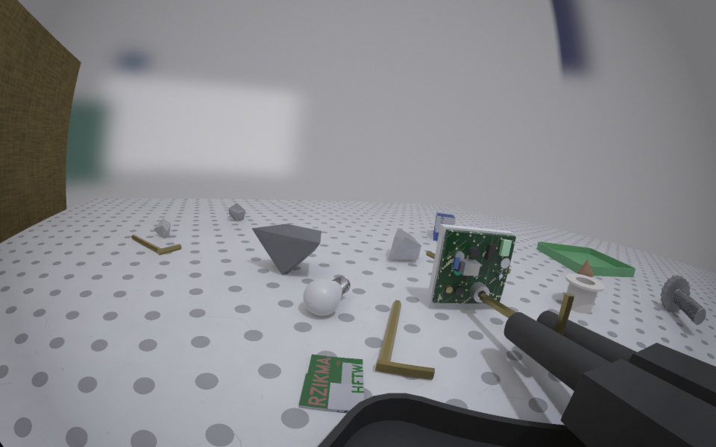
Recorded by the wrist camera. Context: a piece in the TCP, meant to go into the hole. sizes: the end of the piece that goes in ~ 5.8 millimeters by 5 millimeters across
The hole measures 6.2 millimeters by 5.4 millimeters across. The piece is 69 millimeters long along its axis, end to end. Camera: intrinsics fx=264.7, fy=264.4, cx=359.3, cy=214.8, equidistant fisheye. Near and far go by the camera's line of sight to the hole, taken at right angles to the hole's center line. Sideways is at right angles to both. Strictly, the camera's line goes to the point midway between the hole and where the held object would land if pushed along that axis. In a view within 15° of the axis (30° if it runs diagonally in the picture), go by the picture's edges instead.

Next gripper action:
Tilt the piece's tail end 9 degrees down in the image and 2 degrees towards the camera, pivoting on its tip. Move the piece 0.6 mm up in the image. Then guide it straight in.
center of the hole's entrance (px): (481, 294)
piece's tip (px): (482, 296)
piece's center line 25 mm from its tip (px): (505, 311)
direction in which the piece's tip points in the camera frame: [-0.14, -0.07, 0.99]
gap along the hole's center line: 2.8 mm
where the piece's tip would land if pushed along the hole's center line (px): (480, 295)
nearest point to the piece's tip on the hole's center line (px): (483, 296)
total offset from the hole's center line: 0.7 mm
